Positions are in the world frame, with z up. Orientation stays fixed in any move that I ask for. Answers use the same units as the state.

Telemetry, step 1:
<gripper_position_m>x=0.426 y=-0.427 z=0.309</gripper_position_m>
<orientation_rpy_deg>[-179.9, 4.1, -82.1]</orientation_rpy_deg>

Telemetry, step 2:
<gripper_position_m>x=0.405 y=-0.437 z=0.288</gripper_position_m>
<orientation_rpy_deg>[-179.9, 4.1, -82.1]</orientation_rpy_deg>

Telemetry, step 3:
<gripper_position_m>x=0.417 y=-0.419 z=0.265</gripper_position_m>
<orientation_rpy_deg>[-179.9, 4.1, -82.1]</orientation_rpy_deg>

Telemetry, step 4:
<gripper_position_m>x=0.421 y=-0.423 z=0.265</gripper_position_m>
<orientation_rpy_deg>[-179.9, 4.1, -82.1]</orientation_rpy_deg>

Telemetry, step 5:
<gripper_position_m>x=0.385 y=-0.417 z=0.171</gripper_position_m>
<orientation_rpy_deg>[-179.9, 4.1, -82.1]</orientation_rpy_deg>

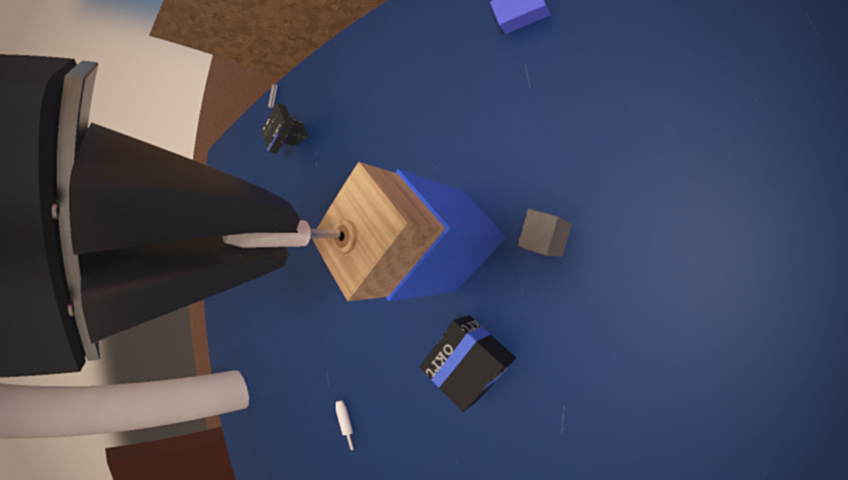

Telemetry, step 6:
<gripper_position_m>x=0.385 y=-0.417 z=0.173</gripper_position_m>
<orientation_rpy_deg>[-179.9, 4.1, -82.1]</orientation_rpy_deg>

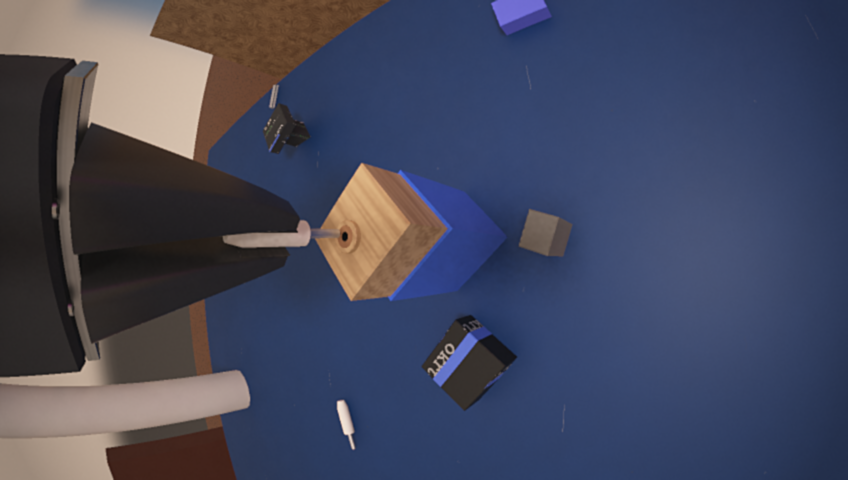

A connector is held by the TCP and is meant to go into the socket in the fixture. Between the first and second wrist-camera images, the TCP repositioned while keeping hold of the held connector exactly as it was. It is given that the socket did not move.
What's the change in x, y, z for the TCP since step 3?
x=-0.032 y=0.002 z=-0.092
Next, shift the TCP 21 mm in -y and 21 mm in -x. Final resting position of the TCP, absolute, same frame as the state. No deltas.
x=0.364 y=-0.438 z=0.173
